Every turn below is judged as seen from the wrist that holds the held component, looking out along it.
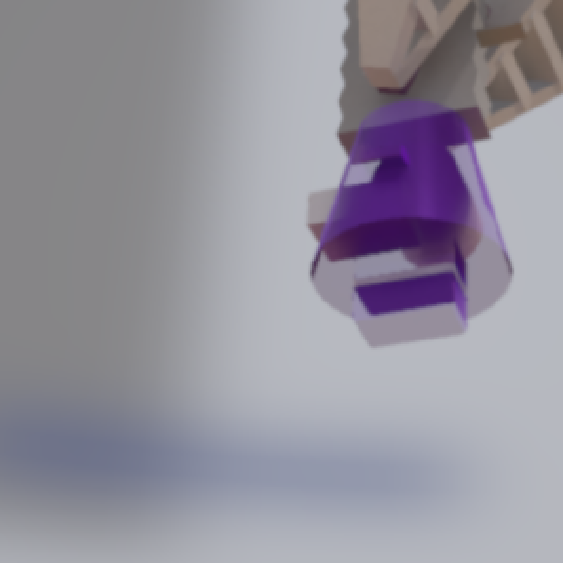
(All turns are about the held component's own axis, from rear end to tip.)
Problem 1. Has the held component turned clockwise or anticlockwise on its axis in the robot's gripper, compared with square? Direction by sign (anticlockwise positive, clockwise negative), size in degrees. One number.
5
